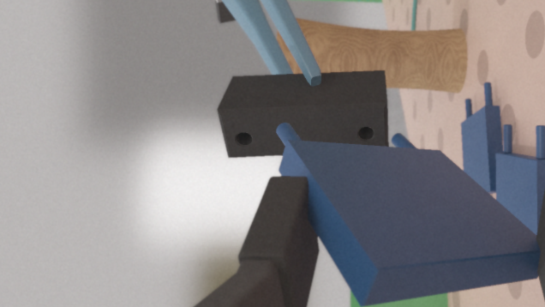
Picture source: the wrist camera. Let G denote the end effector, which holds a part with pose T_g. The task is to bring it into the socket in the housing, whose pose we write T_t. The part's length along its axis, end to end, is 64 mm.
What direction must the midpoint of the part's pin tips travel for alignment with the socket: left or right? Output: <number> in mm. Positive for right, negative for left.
-12.2

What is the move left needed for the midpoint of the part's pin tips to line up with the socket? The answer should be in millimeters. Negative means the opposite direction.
12.2

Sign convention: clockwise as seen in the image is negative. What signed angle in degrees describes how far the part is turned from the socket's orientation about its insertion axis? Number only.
-24

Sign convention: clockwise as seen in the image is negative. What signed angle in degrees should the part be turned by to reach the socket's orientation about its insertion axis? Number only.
24

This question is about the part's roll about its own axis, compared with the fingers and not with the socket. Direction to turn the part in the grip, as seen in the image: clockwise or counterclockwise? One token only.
counterclockwise

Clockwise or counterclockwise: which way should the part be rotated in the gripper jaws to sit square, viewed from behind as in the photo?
Counterclockwise

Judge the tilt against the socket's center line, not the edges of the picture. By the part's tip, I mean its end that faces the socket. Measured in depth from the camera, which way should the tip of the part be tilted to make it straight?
Toward the camera

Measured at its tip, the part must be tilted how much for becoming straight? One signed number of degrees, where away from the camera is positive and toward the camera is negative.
-6°

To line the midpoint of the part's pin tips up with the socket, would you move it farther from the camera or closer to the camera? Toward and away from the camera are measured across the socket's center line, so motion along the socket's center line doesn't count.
farther

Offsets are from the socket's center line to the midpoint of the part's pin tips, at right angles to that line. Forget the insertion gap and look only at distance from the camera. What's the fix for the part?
Move it away from the camera.

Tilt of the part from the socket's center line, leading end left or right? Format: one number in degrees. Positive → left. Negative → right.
26

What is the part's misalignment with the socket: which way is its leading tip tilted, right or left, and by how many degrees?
Left, 26 degrees
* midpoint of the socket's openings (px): [305, 136]
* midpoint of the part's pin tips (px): [344, 133]
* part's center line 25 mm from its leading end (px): [382, 176]
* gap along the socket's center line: 10.0 mm
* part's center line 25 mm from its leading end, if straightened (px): [341, 185]
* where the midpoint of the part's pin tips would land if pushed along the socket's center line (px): [345, 116]
